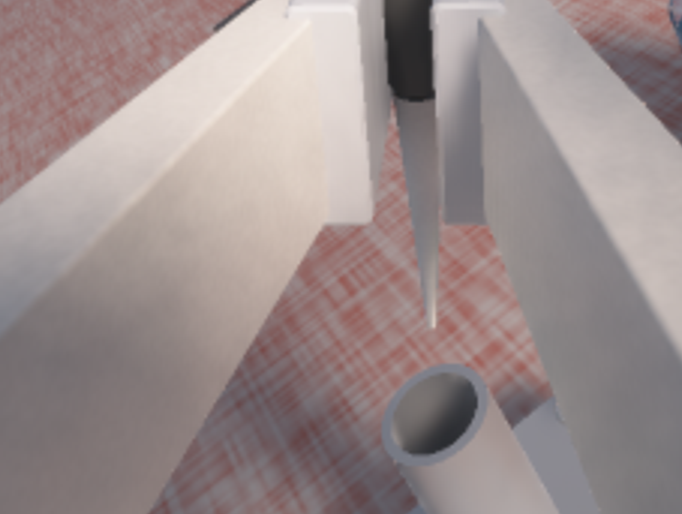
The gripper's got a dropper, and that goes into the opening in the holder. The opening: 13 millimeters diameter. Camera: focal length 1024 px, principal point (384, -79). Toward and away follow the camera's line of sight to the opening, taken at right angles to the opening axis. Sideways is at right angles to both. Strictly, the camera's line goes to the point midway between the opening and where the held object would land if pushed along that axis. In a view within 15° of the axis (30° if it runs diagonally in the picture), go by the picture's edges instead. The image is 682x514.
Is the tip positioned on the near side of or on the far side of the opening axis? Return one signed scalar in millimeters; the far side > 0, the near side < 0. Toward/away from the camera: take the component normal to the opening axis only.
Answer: 0
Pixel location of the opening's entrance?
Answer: (434, 412)
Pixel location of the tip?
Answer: (431, 325)
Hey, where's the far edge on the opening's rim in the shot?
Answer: (417, 382)
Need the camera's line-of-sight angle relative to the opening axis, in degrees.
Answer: 46 degrees
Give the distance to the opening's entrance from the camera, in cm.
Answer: 15.6 cm
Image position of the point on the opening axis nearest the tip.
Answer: (396, 351)
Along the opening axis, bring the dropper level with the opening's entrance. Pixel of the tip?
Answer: (467, 386)
